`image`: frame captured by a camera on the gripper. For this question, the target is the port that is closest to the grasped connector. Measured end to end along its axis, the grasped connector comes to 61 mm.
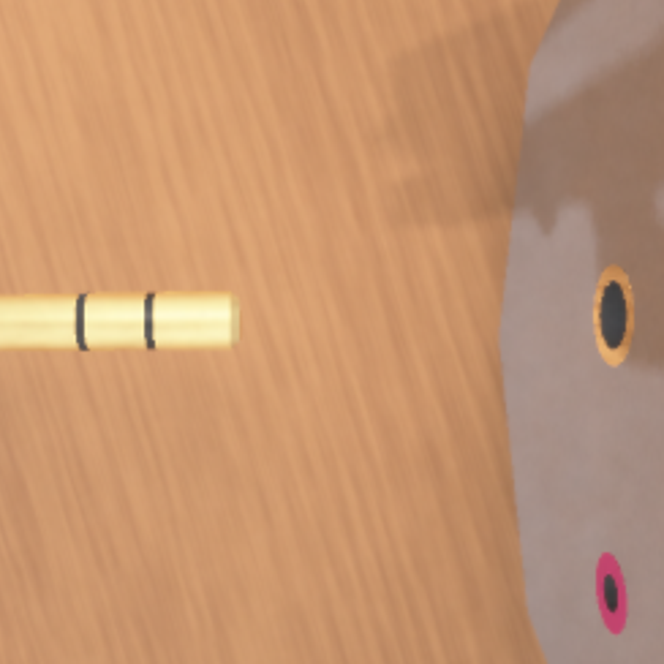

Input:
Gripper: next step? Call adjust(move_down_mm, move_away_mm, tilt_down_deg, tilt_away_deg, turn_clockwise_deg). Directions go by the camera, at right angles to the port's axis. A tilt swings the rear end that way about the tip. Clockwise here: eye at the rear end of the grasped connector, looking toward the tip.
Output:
adjust(-0.1, 0.1, 0, 0, 0)

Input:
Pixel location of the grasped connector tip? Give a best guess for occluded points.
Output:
[239, 319]

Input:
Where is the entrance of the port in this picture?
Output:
[613, 315]

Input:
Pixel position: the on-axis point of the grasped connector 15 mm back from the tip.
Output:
[103, 321]

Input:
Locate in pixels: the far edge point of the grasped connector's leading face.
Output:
[240, 319]

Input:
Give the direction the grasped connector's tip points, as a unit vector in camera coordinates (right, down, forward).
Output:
[0.99, -0.01, -0.16]

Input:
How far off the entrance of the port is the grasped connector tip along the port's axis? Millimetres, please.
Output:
37.5 mm

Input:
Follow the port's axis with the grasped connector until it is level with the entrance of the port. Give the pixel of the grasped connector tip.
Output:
[613, 316]

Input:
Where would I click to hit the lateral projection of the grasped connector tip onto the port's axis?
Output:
[239, 318]
